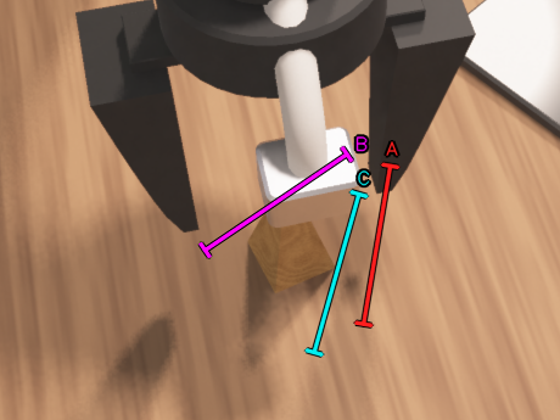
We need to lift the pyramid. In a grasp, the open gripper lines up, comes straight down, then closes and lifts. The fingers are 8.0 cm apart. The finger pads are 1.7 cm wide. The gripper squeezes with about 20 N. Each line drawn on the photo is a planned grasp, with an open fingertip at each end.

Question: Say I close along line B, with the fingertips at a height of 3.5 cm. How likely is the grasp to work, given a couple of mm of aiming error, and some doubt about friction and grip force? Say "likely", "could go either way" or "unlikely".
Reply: likely
